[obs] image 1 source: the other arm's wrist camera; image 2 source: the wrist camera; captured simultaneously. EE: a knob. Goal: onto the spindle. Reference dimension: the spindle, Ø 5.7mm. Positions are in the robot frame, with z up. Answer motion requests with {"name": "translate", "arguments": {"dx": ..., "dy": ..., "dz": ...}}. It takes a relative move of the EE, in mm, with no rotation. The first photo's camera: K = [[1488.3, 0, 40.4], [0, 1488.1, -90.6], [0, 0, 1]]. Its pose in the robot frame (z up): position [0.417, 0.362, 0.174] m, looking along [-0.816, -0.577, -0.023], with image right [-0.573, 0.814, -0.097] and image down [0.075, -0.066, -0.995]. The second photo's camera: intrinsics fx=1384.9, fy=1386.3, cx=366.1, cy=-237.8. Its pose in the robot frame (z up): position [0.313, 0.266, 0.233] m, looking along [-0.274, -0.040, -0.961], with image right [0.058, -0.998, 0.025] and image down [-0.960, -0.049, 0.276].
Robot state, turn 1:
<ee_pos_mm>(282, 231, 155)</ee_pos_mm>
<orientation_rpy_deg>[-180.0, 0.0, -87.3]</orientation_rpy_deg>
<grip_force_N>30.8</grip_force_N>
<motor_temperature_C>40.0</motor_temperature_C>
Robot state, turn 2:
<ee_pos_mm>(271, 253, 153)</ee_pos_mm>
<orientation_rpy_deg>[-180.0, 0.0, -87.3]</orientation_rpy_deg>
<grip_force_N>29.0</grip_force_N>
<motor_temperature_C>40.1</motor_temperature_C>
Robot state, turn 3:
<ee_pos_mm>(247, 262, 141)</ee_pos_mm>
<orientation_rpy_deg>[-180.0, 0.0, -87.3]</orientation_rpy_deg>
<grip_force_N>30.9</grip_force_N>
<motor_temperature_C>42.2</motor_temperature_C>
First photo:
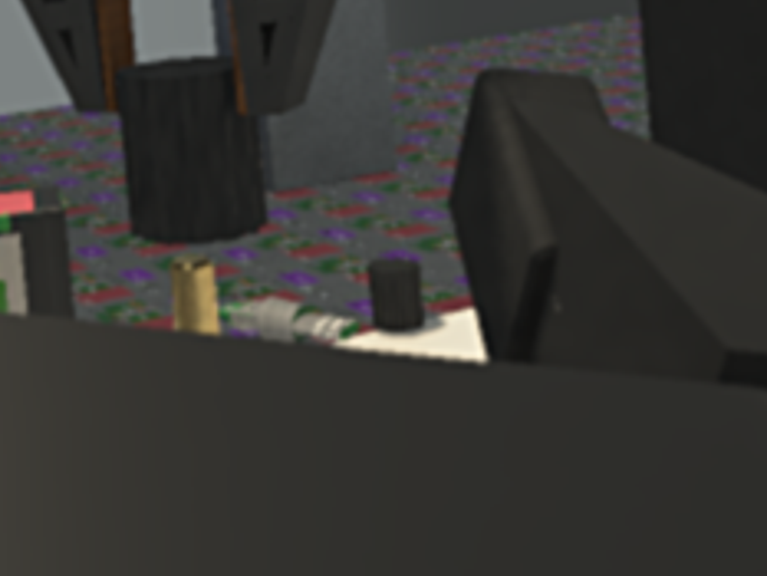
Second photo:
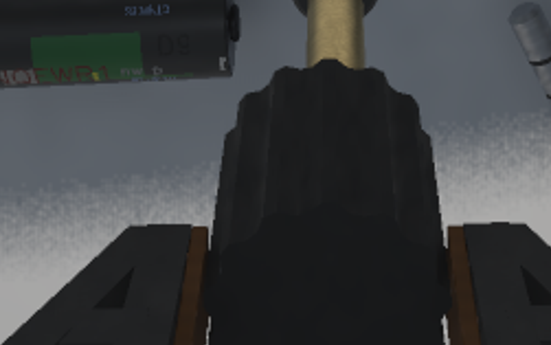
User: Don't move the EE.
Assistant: {"name": "translate", "arguments": {"dx": 0, "dy": 0, "dz": 0}}
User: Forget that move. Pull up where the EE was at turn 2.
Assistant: (271, 253, 153)
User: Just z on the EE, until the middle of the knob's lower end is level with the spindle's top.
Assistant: {"name": "translate", "arguments": {"dx": 0, "dy": 0, "dz": -4}}
